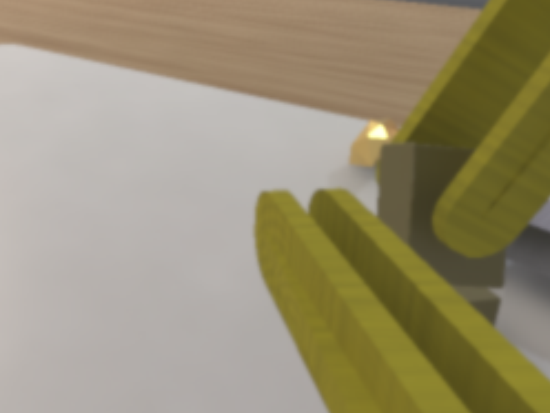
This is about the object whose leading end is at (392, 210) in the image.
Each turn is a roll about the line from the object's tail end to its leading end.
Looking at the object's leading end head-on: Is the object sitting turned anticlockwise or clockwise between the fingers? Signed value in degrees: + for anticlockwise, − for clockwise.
23
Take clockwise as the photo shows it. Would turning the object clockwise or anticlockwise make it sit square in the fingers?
clockwise
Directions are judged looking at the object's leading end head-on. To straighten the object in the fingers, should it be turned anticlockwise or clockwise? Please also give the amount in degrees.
clockwise, 23°
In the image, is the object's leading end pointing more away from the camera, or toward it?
toward
